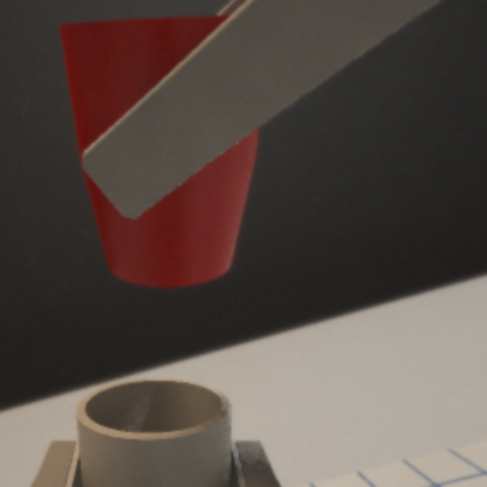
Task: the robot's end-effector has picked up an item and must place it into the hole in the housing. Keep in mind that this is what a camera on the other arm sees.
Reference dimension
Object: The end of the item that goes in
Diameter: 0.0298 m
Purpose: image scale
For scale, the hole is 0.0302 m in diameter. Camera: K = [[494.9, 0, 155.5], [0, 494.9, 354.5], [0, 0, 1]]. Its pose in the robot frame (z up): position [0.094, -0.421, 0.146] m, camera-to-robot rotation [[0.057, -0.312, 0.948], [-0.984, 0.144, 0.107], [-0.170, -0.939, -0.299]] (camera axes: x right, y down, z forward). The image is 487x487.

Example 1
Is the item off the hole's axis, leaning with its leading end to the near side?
No
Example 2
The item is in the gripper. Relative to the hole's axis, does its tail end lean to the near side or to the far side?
Near side
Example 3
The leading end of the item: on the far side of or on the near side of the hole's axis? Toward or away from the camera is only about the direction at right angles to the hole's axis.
Near side
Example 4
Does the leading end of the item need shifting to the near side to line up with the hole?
No
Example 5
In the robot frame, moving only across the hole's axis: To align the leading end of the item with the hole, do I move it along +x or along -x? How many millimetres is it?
+x, 4.9 mm
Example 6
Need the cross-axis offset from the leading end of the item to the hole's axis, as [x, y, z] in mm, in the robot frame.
[4.9, 4.5, 0.5]
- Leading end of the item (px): (169, 261)
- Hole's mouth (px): (153, 403)
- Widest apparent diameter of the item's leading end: 122 px
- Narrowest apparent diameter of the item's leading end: 46 px
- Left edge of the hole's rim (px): (85, 405)
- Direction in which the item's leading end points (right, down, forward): [0.03, 0.84, 0.54]
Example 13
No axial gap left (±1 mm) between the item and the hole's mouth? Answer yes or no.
No
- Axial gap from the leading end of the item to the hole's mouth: 31.3 mm
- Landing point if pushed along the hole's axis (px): (173, 411)
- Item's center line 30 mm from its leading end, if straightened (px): (165, 88)
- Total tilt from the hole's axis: 16°
